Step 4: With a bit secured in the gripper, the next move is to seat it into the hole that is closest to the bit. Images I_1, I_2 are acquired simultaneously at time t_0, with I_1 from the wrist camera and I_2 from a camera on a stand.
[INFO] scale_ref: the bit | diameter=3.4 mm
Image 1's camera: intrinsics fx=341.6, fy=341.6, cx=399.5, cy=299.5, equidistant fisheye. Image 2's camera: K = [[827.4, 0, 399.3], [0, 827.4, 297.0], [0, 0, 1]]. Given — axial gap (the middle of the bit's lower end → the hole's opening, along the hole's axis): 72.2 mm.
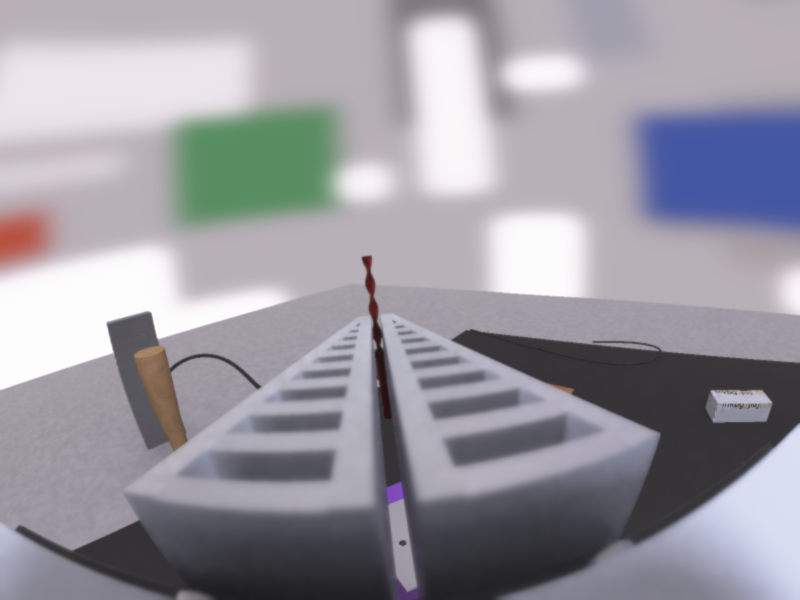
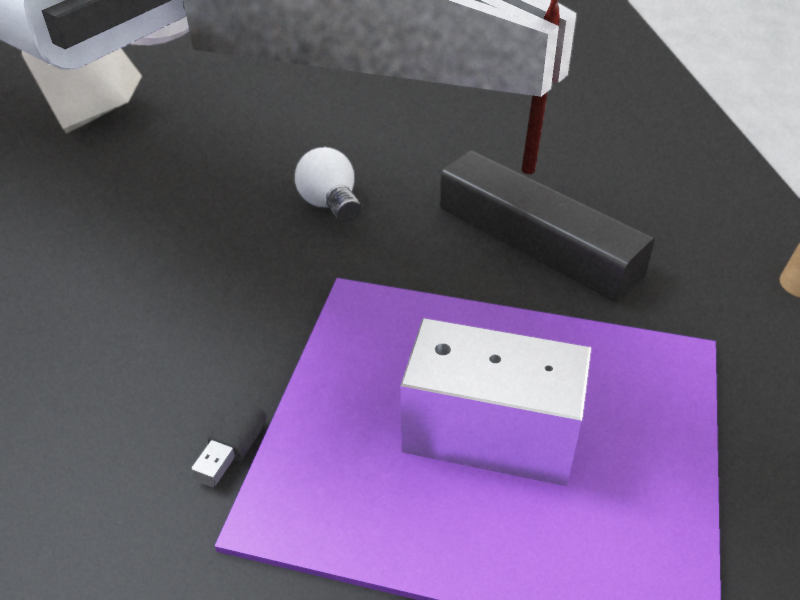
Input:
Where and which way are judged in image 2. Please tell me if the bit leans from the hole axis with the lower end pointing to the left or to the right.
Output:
Left
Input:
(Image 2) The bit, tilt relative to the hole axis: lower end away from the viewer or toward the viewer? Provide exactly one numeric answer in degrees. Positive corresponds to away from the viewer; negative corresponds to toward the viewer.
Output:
-1.3
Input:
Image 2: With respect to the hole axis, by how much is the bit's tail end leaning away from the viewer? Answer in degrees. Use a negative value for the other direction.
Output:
1.3
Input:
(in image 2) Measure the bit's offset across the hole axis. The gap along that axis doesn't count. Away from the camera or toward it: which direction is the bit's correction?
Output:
Away from the camera.
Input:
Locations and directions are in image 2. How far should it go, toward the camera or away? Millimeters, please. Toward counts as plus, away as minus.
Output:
-2.3 mm
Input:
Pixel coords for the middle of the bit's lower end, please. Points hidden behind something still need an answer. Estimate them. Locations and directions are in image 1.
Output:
(388, 417)
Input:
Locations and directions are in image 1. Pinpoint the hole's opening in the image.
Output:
(402, 542)
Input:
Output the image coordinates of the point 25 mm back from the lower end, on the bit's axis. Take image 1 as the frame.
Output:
(379, 355)
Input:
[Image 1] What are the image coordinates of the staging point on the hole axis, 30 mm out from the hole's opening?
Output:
(397, 502)
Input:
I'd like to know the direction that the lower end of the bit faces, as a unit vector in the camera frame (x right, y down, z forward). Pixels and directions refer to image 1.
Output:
[0.11, 0.97, 0.20]
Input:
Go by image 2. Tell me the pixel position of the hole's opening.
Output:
(495, 358)
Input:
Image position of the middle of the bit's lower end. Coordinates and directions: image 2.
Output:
(528, 171)
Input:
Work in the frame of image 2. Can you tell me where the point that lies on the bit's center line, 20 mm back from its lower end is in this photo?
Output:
(539, 98)
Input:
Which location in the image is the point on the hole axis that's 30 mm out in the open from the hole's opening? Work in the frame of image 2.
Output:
(502, 288)
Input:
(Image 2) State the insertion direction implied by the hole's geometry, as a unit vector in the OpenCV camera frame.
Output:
[0.01, 0.72, 0.70]
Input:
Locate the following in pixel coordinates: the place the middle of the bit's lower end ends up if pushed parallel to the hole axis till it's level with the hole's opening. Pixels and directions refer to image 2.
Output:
(506, 365)
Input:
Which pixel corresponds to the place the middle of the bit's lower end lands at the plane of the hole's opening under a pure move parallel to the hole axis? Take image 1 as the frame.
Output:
(402, 536)
